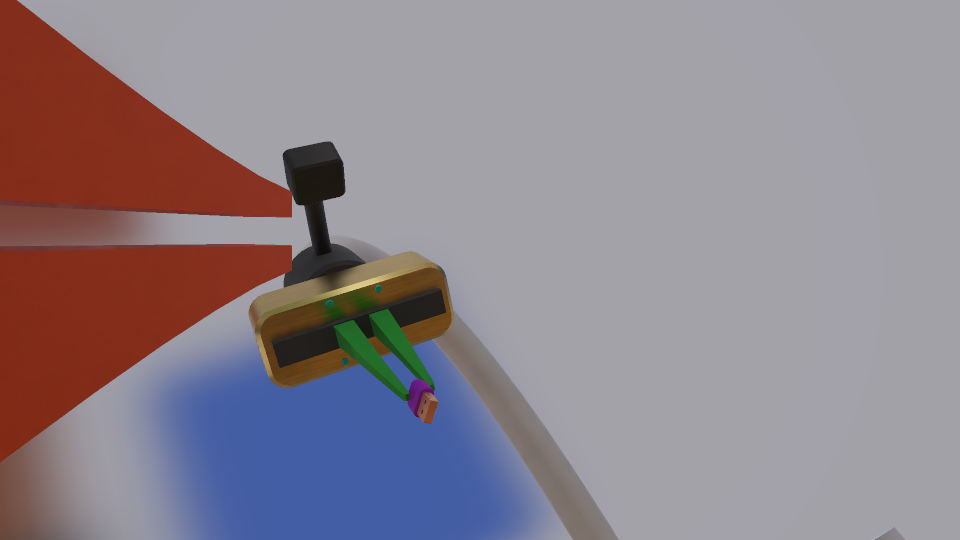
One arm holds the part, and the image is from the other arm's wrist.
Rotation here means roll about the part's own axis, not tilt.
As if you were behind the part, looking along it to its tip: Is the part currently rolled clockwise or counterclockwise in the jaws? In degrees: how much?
counterclockwise, 31 degrees
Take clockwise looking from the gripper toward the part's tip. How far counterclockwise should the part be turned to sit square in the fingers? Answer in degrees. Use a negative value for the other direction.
-31
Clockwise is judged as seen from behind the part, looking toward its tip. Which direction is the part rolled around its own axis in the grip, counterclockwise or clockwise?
counterclockwise
